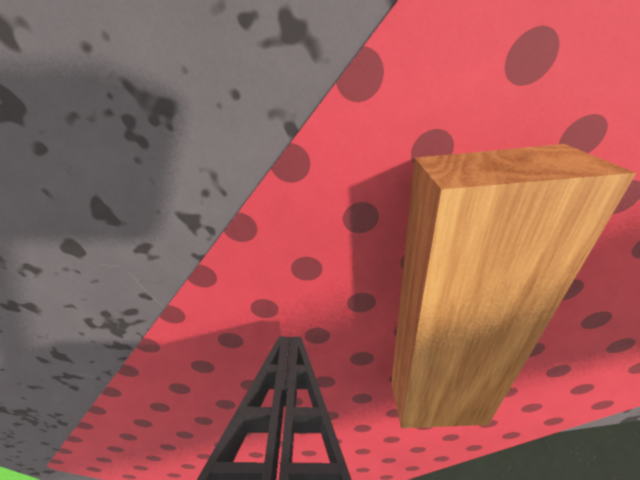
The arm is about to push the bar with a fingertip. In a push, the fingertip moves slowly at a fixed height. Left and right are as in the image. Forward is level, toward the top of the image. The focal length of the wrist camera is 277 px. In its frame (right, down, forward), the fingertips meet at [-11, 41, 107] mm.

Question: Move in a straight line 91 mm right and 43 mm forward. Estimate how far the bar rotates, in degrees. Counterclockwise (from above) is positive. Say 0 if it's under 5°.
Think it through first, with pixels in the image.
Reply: The push goes from [290, 345] to [590, 258].
In the image, it goes mostly right.
The center of mass is at [460, 324].
The push's line passes above the center of mass.
Pushing right, above the center of mass, turns it clockwise.
Answer: -43
